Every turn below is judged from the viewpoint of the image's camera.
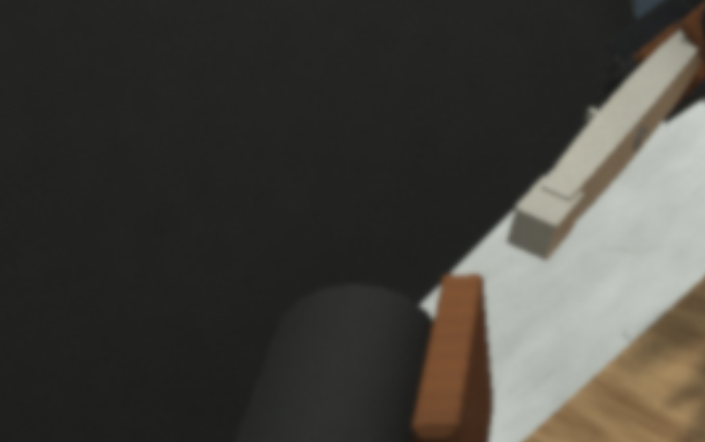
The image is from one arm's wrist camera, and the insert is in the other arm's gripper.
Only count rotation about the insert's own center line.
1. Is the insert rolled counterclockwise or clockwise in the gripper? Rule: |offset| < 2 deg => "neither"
counterclockwise
